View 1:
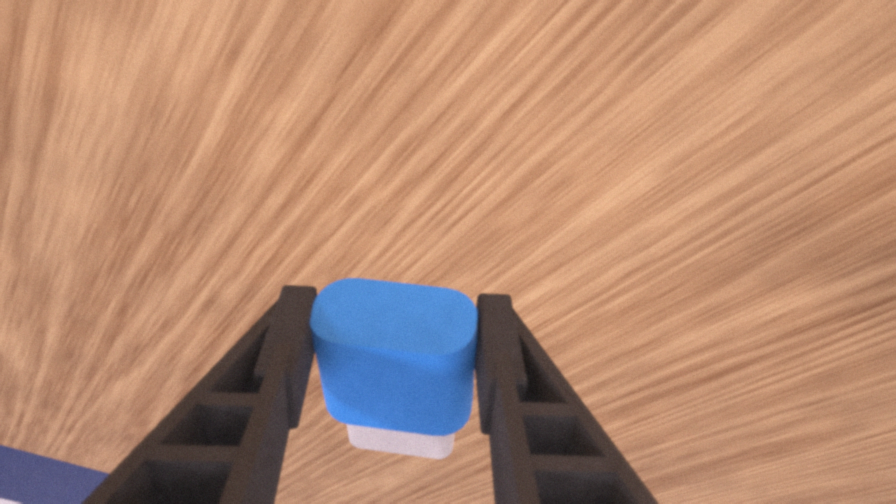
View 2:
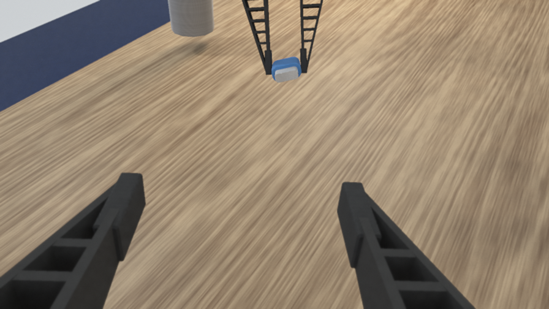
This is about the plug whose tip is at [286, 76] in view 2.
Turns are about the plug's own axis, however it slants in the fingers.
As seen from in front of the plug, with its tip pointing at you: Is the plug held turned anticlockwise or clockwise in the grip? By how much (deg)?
anticlockwise, 9°

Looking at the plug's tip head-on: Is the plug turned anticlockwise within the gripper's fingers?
yes

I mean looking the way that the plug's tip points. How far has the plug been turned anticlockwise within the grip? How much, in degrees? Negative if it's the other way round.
-9

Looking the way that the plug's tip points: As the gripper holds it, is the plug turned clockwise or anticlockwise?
clockwise
